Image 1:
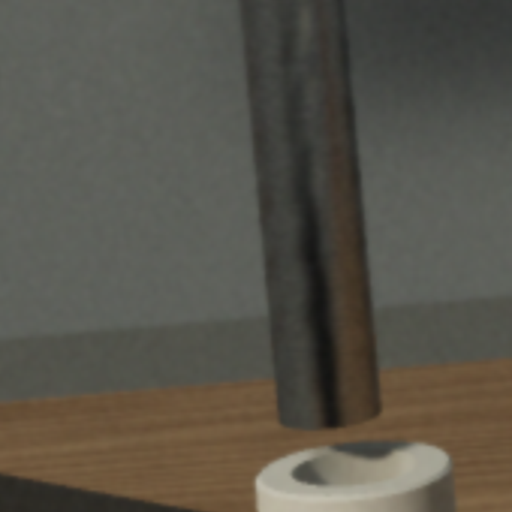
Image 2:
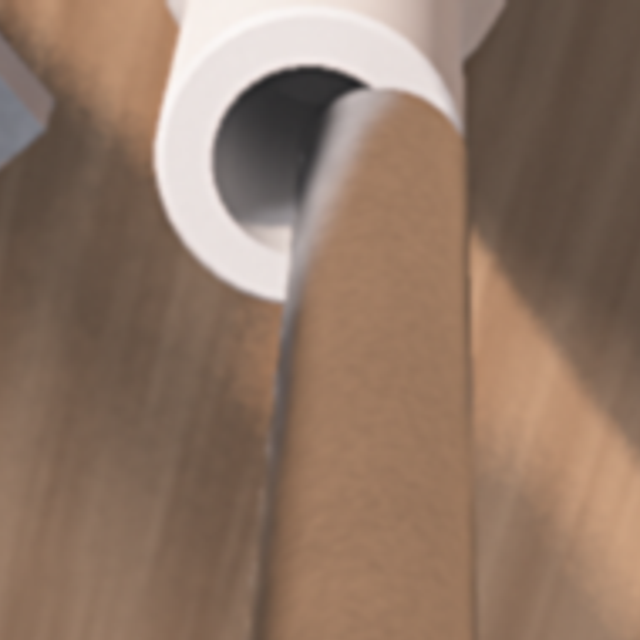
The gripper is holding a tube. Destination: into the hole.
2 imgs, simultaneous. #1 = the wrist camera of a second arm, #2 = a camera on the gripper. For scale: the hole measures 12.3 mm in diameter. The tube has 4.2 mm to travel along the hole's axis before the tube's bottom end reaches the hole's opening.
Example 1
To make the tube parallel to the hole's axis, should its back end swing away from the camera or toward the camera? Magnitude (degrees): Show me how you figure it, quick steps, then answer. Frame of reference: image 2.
Tip at (383, 171)
50 mm back along its center line: (367, 520)
If it were straight, that would be at (365, 530)
The difference has a component of 9.5 px toward the camera
At about 19.3 px/mm, that's 9.5 / 19.3 = 0.5 mm
Its back end leans asin(0.5 / 50) = 1° that way, so its tip points away from the camera
Answer: away, 1°
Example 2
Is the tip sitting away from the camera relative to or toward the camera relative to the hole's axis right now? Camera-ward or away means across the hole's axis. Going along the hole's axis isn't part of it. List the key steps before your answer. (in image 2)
Image 2: tip at (383, 171), hole at (309, 162)
Image 1: tip at (330, 415), hole at (354, 467)
Let g be the gap along the axis, d the offset away from image 2's camera, and s the offset to the right in image 2
s ≈ 4.6 mm
In image 2 it looks 0.0 mm out along the axis: 0.33 g + 0.94 d - 0.03 s = 0.0
In image 1 it looks 5.2 mm out along the axis: 0.96 g + 0.04 d + 0.27 s = 5.2
Solving: g = 4.2 mm, d = -1.3 mm
Answer: toward
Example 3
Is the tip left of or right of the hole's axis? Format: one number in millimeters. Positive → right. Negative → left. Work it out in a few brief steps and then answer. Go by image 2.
Tip at (383, 171), hole at (309, 162)
Gap along the axis ≈ 4.2 mm
Pushed straight in, it lands at (384, 148)
Its miss has a component of 74.2 px right
Scale that way ≈ 16.16 px/mm
Offset = 74.2 / 16.16 = 4.6 mm
Answer: 4.6
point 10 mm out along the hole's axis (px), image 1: (345, 365)
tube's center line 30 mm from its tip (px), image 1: (302, 113)
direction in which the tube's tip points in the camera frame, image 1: [0.08, 0.99, 0.09]
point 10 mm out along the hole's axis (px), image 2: (302, 219)
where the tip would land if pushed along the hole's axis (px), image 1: (334, 457)
